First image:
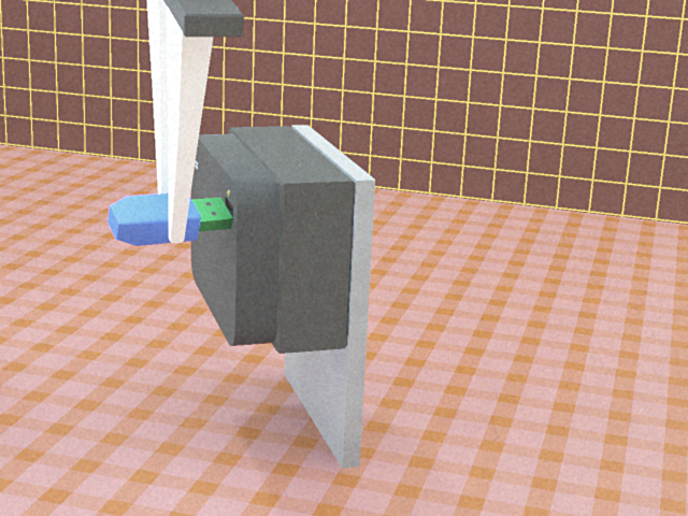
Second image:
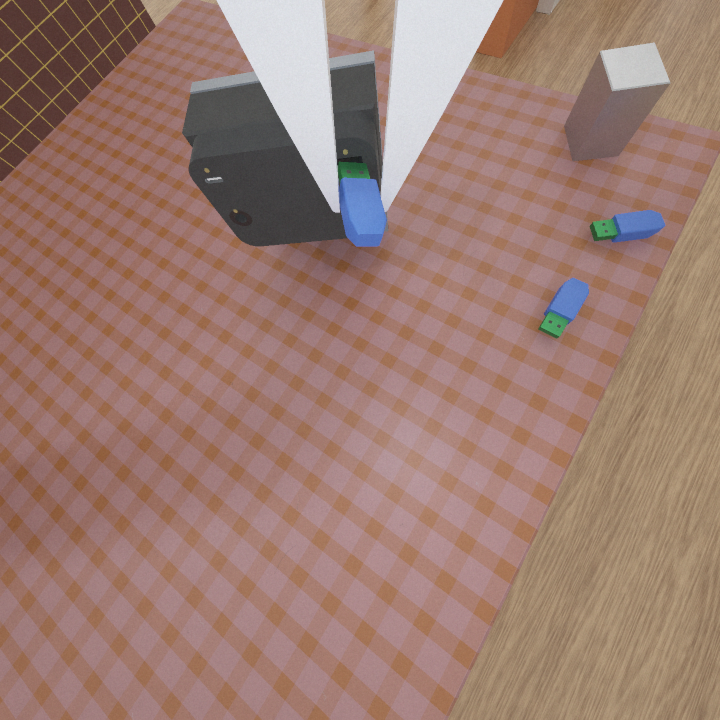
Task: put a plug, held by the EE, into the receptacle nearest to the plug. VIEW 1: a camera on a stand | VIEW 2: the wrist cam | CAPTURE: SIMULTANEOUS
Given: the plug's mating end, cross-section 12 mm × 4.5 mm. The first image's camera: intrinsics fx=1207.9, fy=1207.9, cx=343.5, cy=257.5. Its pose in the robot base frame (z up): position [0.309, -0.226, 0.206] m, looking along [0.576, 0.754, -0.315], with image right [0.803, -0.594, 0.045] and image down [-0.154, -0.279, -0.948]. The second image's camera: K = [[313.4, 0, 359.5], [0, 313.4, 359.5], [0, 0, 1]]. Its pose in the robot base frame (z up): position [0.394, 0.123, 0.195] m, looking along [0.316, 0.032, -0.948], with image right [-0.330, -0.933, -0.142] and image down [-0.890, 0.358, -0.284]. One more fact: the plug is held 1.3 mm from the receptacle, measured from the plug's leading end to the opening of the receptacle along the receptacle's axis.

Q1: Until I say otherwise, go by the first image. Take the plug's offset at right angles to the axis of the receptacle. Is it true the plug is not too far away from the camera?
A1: Yes
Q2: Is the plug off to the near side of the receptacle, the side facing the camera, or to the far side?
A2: near
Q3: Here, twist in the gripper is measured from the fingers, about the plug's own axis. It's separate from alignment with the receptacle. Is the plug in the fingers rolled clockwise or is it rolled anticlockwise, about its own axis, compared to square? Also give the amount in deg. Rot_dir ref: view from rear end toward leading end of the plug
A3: 12.1° clockwise
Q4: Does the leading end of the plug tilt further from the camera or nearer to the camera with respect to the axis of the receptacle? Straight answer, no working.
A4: further
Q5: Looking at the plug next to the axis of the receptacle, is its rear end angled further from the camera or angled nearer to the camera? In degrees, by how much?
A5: 10.4° nearer
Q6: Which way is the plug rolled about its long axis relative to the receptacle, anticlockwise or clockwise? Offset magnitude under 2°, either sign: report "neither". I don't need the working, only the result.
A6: clockwise
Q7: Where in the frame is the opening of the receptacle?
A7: (229, 208)
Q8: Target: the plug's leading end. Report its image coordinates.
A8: (226, 212)
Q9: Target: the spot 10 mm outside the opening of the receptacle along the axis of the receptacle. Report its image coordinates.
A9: (199, 210)
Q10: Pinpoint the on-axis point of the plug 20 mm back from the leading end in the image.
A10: (168, 217)
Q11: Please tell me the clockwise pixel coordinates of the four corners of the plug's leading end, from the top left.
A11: (221, 196), (233, 218), (231, 229), (218, 207)
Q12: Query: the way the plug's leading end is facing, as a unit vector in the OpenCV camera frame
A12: [0.88, -0.10, 0.46]
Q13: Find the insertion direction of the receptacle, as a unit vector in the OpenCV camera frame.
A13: [0.96, -0.05, 0.29]
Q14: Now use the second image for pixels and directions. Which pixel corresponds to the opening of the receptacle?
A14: (347, 163)
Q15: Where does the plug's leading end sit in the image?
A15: (351, 167)
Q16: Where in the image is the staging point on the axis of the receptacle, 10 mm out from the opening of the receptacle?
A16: (347, 182)
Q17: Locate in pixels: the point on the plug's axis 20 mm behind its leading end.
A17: (360, 203)
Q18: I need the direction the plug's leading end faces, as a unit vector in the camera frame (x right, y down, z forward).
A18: [-0.18, -0.93, 0.32]
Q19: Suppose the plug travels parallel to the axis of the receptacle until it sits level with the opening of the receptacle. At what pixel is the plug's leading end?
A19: (351, 164)
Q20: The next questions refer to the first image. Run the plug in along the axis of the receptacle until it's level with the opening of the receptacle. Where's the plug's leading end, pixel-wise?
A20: (230, 212)
